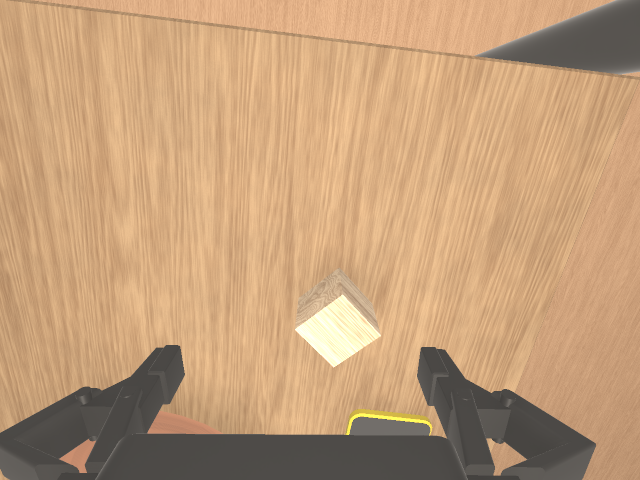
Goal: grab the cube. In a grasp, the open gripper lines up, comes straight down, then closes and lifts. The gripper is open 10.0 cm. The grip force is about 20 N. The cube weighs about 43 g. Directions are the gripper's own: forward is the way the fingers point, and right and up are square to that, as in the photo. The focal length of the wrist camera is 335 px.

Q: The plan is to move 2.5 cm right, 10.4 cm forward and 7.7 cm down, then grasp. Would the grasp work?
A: No.
